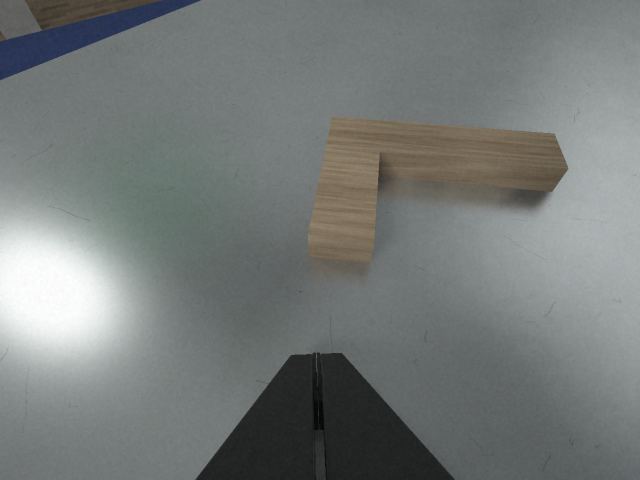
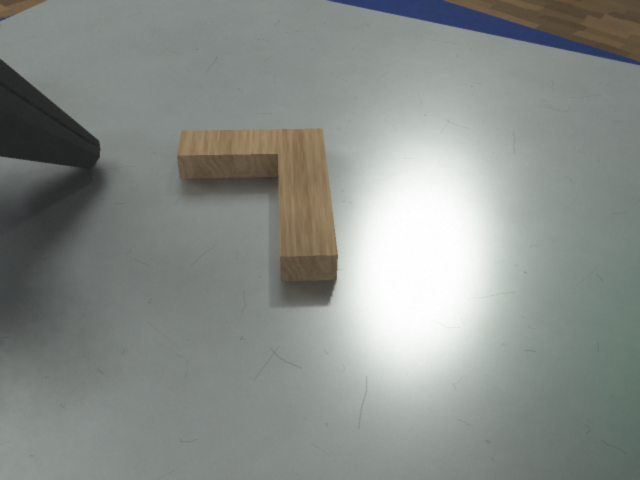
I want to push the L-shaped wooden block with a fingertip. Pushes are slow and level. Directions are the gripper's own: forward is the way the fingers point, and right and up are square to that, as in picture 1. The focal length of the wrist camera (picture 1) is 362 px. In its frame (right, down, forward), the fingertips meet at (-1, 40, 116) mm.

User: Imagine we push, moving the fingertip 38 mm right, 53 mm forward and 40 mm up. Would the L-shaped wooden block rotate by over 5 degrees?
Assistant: No.

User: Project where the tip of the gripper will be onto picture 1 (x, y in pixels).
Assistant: (399, 208)
